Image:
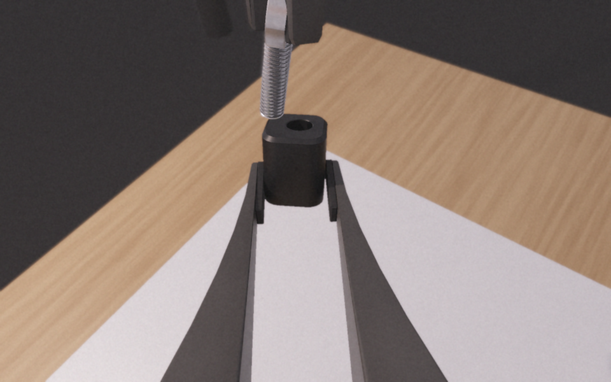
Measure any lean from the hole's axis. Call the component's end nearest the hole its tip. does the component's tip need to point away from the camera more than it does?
no
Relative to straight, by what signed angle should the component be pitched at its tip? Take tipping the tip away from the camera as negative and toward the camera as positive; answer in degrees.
+17°
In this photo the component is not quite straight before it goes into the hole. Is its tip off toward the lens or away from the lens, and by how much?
Away from the lens, 17°
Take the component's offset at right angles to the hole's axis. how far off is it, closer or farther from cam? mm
closer, 1.7 mm
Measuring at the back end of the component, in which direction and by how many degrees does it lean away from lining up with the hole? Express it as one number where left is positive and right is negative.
-6°
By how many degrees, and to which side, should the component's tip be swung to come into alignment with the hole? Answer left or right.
6 degrees, right
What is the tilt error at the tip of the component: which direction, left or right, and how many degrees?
Left, 6°
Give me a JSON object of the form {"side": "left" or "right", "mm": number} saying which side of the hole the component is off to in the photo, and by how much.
{"side": "left", "mm": 9.1}
